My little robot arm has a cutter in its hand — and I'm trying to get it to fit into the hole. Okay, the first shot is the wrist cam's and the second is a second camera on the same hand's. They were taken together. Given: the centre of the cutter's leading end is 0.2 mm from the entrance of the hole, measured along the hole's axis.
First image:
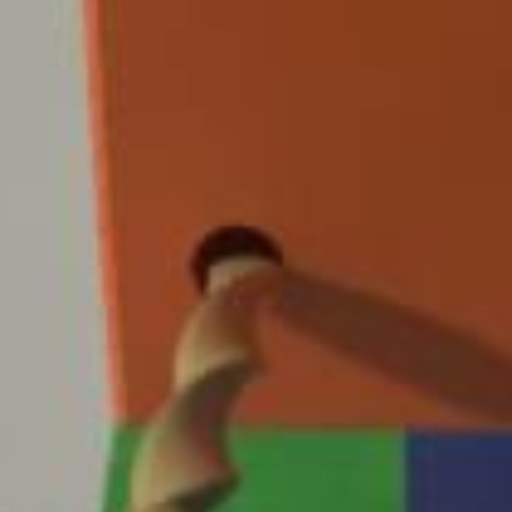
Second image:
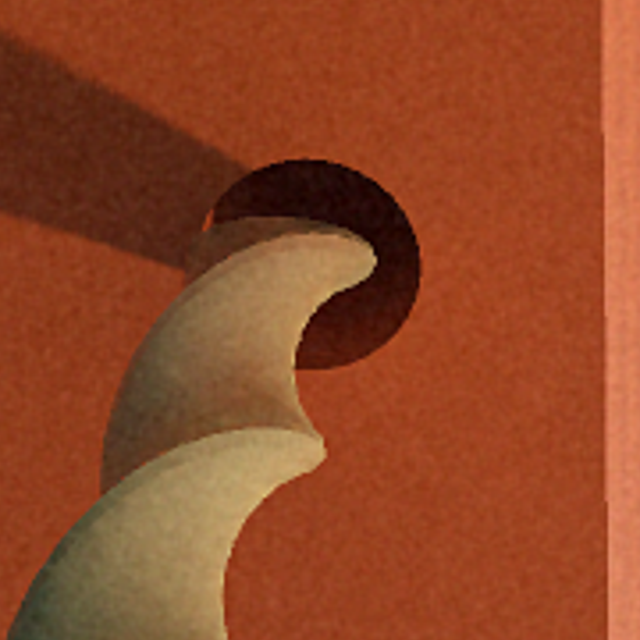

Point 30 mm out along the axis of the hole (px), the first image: (187, 425)
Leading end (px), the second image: (281, 256)
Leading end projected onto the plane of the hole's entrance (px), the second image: (281, 255)

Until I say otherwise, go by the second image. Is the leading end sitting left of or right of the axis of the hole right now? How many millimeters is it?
1.1 mm left
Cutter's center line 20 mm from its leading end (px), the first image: (219, 372)
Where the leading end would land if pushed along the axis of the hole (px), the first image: (250, 275)
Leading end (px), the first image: (250, 275)
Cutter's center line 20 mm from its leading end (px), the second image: (207, 461)
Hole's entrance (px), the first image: (238, 270)
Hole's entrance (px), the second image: (308, 265)
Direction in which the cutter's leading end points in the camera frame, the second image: [0.00, -0.27, 0.96]
